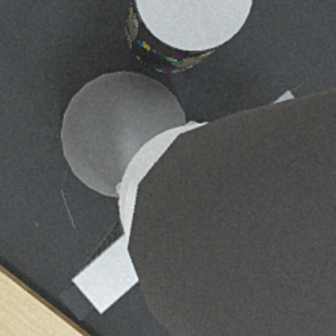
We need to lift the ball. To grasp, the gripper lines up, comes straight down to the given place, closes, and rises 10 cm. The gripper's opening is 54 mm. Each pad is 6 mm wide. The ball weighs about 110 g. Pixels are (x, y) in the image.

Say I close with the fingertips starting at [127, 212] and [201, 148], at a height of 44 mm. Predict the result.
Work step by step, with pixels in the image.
Way in: clear.
The fingers overlap it by 8 mm from their tips.
They meet a corner or a slope.
That's too steep for friction to hold.
Answer: It slips out as the fingers close.
